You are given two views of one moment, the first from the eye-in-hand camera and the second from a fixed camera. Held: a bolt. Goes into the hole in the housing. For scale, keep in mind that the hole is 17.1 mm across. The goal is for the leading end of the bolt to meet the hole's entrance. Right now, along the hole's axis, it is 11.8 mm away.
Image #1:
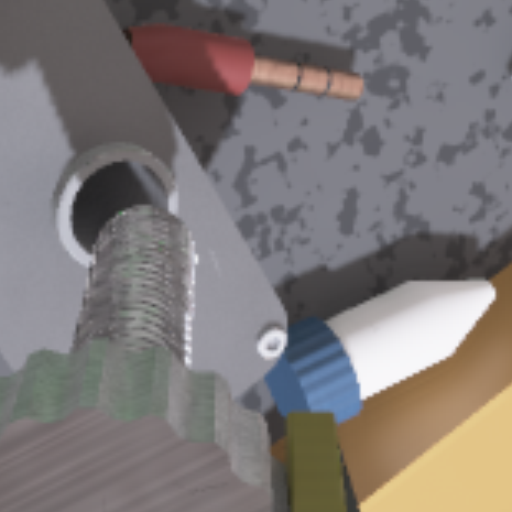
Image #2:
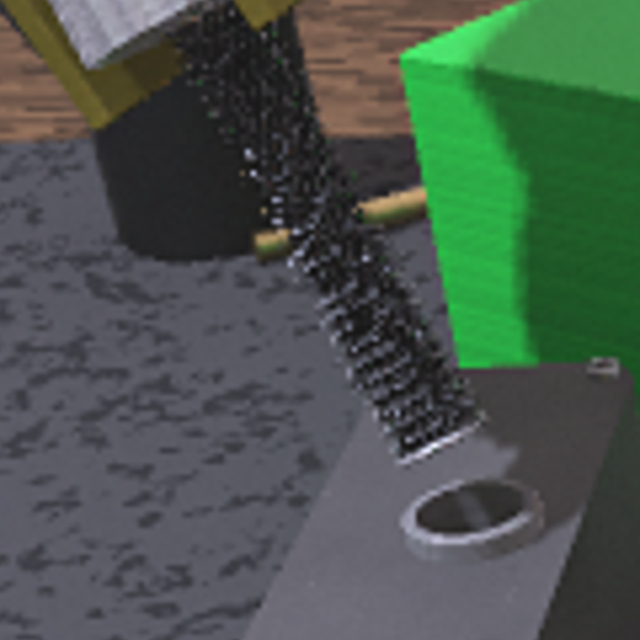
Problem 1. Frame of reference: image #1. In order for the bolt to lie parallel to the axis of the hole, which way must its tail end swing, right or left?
right

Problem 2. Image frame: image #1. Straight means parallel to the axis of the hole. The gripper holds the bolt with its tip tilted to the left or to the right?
The tip is tilted to the right.

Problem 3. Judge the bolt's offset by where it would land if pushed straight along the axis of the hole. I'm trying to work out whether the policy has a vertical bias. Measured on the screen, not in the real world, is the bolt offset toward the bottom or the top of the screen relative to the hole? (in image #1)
Bottom

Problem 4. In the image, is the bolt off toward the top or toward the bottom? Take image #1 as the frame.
Bottom

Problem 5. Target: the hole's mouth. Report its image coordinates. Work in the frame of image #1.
(120, 211)

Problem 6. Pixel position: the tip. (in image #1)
(145, 251)

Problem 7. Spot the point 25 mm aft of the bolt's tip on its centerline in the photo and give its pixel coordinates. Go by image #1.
(135, 321)

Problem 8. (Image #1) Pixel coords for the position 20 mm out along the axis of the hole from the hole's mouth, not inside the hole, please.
(168, 254)

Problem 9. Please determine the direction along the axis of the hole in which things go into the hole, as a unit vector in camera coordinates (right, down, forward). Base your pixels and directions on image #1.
[-0.43, -0.24, 0.87]

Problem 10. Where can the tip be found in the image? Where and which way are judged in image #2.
(444, 444)

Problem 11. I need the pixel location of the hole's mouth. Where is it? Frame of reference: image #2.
(470, 508)

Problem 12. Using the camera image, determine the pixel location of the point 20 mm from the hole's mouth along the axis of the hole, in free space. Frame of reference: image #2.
(446, 387)

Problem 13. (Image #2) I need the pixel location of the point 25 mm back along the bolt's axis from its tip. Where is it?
(361, 291)

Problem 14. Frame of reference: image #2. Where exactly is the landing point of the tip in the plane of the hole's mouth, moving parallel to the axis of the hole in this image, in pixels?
(458, 515)

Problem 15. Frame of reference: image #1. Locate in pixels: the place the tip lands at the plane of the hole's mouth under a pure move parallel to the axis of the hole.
(118, 225)

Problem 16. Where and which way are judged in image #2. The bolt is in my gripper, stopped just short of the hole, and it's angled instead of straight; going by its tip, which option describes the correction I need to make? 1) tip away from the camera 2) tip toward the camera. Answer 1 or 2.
1

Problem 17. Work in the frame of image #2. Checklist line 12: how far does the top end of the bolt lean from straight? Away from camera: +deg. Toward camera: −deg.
19°
